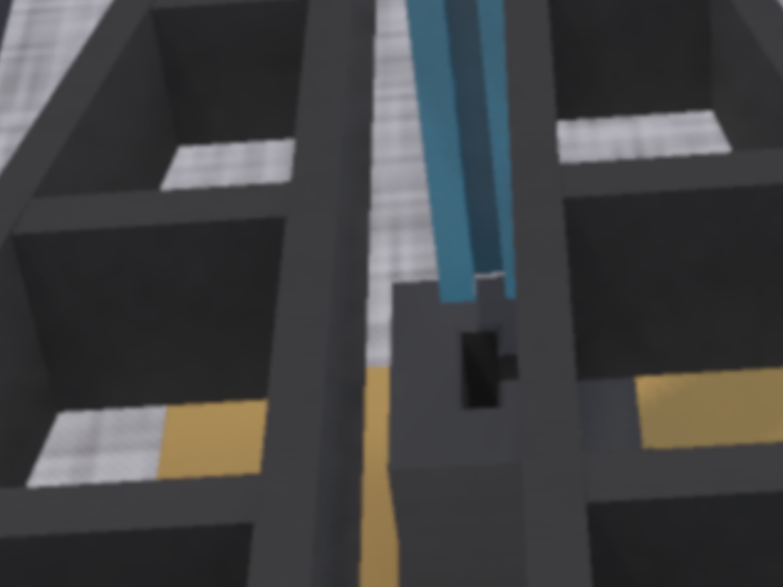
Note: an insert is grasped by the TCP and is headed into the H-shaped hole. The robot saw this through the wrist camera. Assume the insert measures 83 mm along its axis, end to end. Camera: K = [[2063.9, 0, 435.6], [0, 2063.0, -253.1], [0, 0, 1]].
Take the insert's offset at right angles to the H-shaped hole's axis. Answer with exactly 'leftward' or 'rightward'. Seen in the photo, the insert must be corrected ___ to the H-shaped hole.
rightward

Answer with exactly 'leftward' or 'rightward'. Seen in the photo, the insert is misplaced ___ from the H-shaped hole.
leftward

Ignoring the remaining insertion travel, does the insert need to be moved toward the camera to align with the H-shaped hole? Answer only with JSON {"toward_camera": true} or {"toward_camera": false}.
{"toward_camera": true}
